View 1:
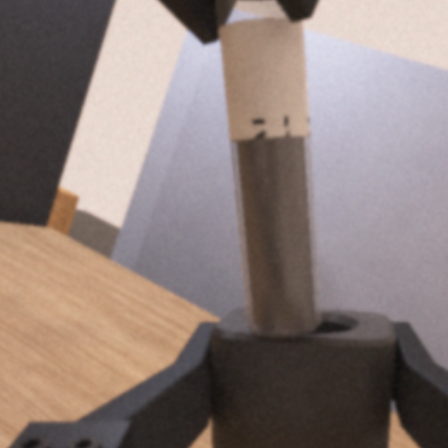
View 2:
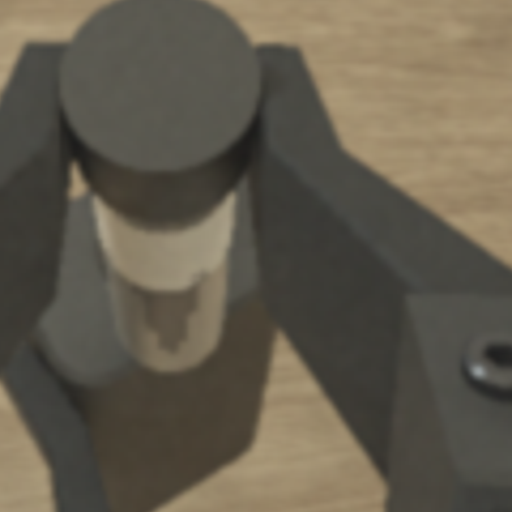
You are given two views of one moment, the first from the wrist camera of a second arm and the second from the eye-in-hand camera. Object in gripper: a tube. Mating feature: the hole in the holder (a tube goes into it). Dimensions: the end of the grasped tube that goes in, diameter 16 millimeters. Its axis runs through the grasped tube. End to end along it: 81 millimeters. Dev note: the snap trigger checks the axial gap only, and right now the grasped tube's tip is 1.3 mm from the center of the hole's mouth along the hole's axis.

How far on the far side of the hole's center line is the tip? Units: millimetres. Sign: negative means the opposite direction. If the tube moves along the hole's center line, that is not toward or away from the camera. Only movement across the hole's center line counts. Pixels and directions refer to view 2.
-12.4

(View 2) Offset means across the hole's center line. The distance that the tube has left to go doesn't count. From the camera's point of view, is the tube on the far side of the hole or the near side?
The near side

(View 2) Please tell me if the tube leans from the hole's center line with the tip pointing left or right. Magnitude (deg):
right, 1°

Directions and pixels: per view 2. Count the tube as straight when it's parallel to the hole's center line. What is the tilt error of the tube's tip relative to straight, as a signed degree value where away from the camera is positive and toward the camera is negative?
+6°
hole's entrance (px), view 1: (315, 321)
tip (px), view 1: (284, 326)
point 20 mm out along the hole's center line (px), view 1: (318, 238)
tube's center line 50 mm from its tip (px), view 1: (265, 83)
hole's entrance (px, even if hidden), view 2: (163, 245)
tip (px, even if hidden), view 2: (169, 318)
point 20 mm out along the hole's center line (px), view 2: (164, 184)
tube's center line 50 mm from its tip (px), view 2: (164, 195)
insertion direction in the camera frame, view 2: [0.01, 0.62, 0.78]
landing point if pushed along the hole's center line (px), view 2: (169, 321)
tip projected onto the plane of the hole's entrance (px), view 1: (284, 332)

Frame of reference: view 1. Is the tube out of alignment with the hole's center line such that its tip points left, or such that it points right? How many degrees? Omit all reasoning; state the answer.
right, 5°
